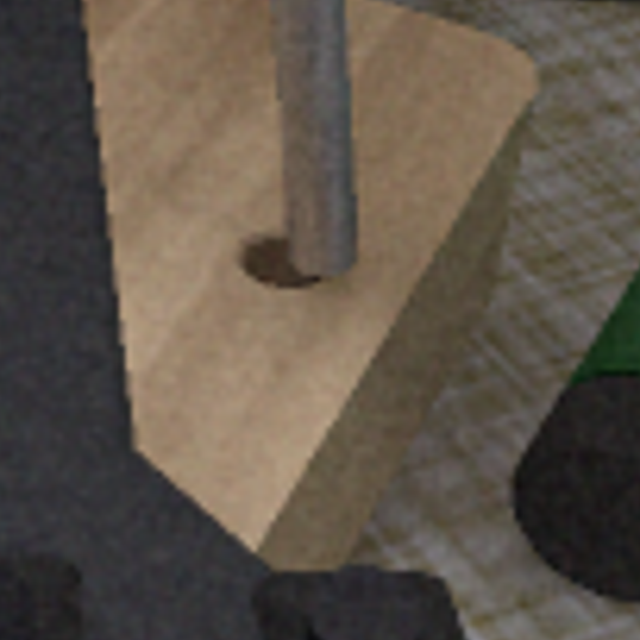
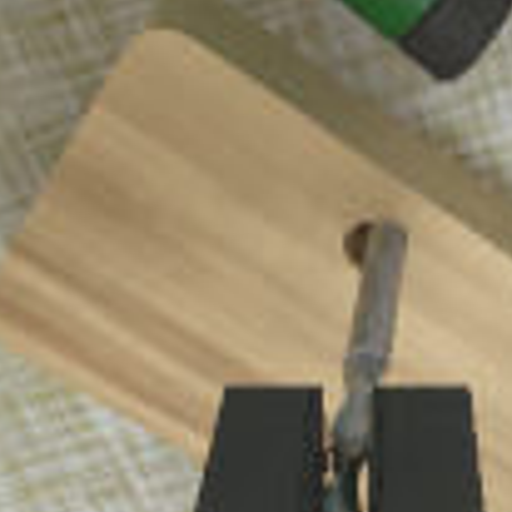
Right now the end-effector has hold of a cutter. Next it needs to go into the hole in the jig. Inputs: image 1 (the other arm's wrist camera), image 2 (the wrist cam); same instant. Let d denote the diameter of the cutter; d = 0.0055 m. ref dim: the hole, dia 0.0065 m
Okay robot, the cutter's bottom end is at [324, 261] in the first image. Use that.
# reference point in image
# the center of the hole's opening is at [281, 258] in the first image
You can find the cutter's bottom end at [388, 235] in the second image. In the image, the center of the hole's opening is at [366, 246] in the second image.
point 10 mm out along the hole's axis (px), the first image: [296, 157]
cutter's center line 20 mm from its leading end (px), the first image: [310, 46]
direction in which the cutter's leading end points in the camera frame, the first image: [0.12, 0.85, 0.52]
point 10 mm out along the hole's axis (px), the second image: [363, 275]
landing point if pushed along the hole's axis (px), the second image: [388, 230]
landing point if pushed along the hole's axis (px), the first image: [321, 281]
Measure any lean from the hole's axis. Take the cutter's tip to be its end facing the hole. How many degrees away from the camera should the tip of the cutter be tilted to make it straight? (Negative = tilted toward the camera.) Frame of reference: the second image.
10°
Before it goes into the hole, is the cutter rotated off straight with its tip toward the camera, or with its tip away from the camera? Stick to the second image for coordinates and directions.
It's rotated with its tip toward the camera.
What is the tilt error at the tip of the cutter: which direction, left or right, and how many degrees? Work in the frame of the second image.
Right, 3°
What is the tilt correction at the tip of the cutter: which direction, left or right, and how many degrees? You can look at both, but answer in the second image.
Left, 3°
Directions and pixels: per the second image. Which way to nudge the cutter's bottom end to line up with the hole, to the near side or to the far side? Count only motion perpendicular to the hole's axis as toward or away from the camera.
far side
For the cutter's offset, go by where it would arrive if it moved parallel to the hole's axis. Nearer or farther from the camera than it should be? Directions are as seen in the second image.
nearer
